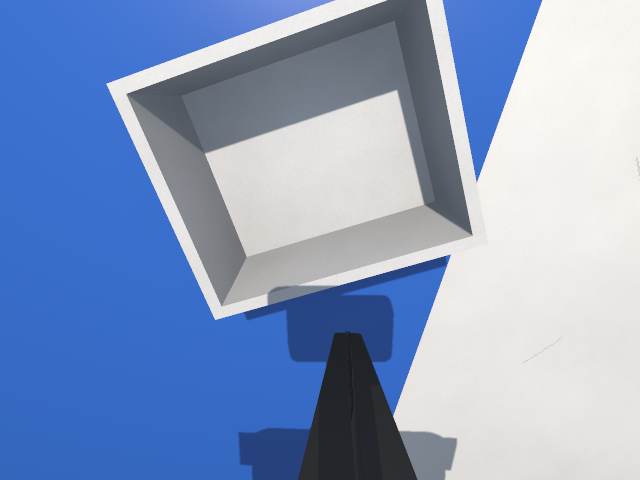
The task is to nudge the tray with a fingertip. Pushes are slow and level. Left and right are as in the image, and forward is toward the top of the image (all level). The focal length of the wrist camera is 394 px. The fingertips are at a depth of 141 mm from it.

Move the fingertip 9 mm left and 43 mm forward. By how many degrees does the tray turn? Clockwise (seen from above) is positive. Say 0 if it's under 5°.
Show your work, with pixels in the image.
The push goes from [347, 338] to [322, 222].
In the image, it goes mostly up.
The center of mass is at [312, 155]. Projected to the push's height, it's at [309, 165].
The push's line passes through the center of mass.
Pushing up, through the center of mass, slides it with almost no turn.
Answer: 0

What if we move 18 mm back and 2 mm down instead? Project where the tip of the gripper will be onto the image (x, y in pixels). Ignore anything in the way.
[345, 377]

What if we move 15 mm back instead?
[346, 374]

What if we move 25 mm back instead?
[345, 396]

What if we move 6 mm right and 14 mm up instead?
[366, 362]

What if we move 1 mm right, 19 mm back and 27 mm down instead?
[345, 340]
